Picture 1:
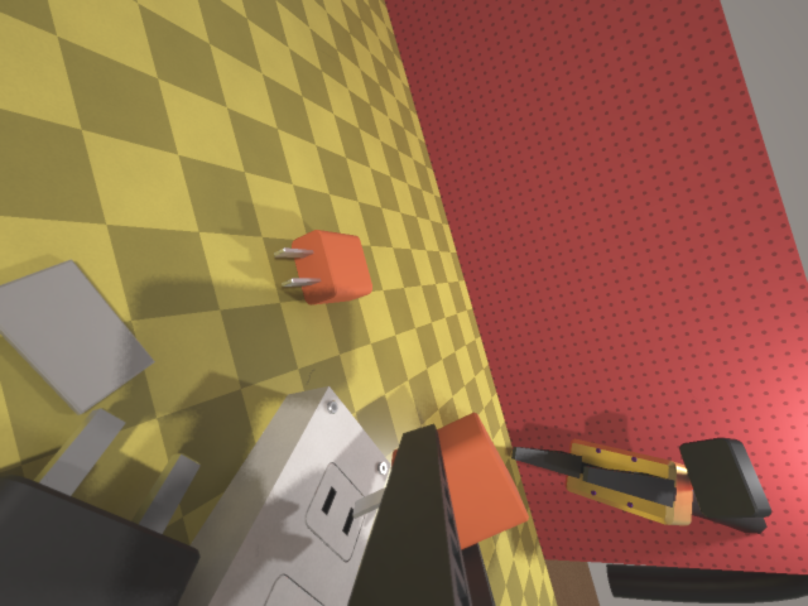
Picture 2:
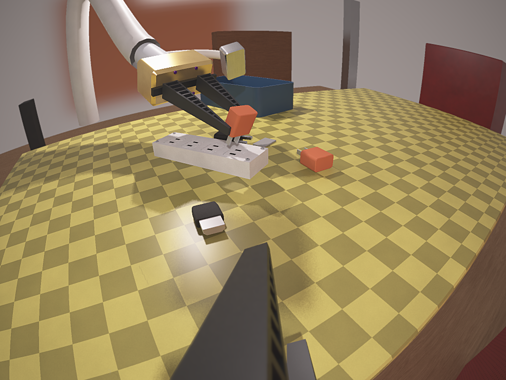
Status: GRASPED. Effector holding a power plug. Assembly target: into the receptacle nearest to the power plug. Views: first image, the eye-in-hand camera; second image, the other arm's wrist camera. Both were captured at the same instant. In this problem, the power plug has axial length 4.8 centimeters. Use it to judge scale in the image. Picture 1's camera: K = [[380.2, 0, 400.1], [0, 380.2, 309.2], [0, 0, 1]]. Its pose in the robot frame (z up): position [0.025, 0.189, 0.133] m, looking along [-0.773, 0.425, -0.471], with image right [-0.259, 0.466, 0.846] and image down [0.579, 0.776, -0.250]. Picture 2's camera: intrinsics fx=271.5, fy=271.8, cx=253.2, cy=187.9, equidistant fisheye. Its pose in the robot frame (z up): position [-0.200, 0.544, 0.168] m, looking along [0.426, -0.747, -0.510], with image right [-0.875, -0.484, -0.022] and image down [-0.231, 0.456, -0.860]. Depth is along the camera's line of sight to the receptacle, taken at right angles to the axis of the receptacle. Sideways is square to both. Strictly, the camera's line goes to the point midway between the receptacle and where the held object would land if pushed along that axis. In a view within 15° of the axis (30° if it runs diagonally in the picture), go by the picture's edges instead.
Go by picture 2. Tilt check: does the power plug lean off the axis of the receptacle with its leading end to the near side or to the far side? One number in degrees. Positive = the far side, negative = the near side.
14
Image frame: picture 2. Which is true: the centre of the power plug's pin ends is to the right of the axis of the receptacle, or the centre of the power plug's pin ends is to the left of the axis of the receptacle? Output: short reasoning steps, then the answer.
Leading end at [231, 143], receptacle at [235, 152]
Gap along the axis ≈ 11.4 mm
Pushed straight in, it lands at [232, 151]
Its miss has a component of 3.3 px left
Scale that way ≈ 0.81 px/mm
Offset = 3.3 / 0.81 = 4.1 mm
Answer: left
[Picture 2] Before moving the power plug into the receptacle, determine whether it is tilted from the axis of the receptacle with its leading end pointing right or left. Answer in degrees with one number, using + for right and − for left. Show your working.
Leading end at [231, 143]
30 mm back along its center line: [239, 123]
If it were straight, that would be at [230, 119]
The difference has a component of 8.7 px right
At about 0.86 px/mm, that's 8.7 / 0.86 = 10.1 mm
Its back end leans asin(10.1 / 30) = 20° that way, so its leading end points left
Answer: -20
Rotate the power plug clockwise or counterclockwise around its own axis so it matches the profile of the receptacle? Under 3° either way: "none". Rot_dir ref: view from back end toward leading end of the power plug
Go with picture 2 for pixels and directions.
counterclockwise
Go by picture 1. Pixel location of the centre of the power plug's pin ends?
[364, 525]
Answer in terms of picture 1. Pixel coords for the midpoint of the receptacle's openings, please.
[339, 511]
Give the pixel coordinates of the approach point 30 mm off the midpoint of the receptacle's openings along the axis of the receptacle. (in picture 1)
[415, 511]
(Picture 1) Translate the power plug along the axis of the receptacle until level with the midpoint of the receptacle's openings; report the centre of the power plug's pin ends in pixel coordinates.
[336, 525]
